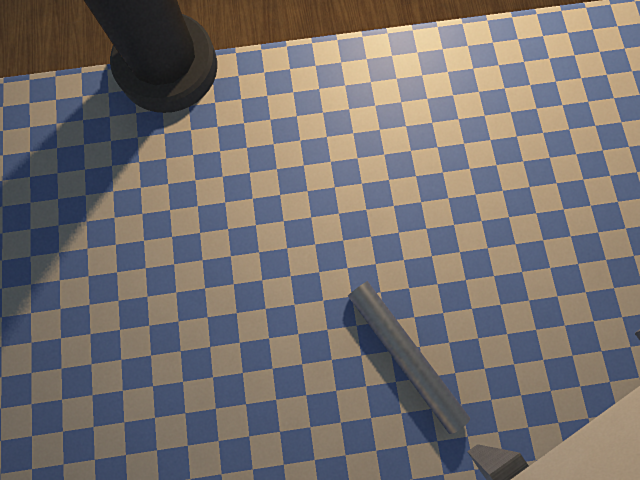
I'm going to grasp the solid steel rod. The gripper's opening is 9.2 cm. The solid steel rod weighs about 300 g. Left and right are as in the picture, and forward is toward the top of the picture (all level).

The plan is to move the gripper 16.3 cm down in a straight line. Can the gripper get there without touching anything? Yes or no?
No
